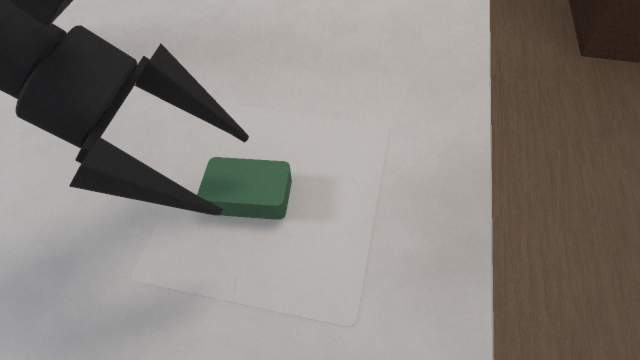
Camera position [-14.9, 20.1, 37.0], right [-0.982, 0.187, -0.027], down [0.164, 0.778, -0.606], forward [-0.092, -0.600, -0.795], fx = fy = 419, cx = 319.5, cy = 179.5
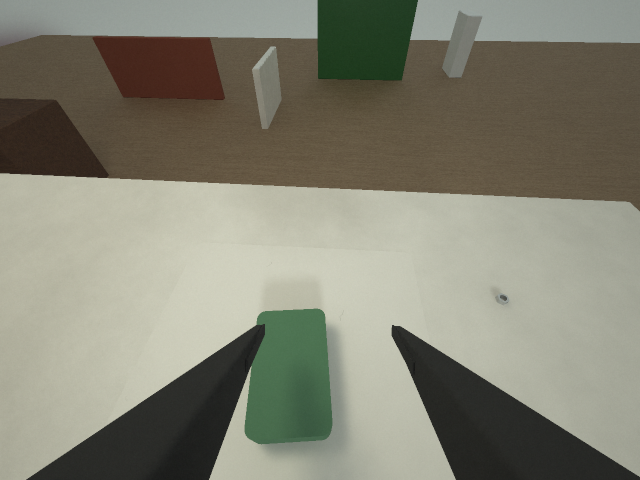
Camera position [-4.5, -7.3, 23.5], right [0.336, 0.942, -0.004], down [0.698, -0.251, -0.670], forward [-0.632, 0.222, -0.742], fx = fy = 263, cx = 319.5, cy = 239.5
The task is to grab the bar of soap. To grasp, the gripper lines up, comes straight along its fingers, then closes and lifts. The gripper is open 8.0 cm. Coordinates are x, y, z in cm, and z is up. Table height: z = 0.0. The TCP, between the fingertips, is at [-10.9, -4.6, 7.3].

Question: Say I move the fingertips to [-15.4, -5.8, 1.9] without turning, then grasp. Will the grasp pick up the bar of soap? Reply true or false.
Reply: true

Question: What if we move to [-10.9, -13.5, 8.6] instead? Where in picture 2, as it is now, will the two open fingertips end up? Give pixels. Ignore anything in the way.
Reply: [91, 374] and [244, 376]

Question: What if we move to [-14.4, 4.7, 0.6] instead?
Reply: [360, 294] and [442, 294]
